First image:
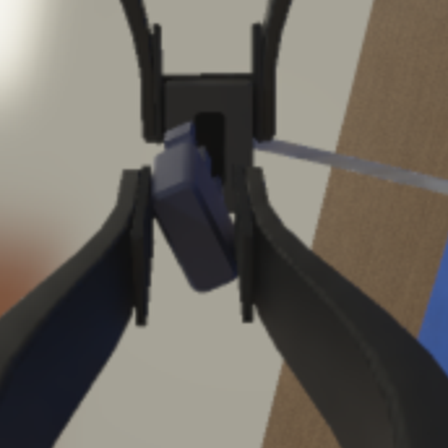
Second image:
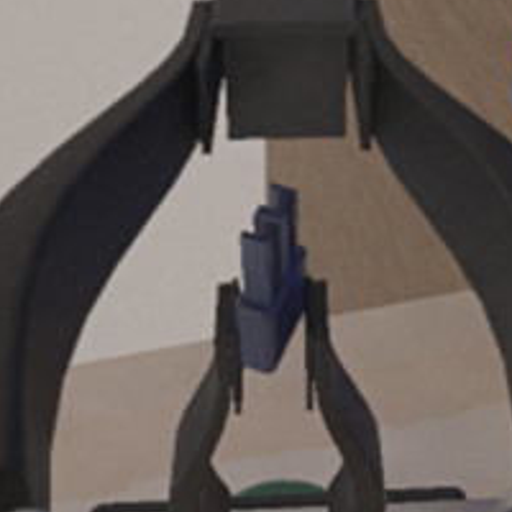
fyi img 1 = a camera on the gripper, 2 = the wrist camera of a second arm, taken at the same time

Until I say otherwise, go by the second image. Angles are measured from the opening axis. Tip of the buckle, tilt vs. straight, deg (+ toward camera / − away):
12°
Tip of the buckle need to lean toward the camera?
No
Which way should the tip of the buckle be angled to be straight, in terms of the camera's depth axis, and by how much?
Away from the camera, 12°
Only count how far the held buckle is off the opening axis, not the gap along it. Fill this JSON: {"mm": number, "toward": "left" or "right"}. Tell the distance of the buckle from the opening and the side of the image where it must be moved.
{"mm": 4.0, "toward": "right"}
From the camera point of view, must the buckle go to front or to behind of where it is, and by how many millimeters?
To behind, 2.1 mm
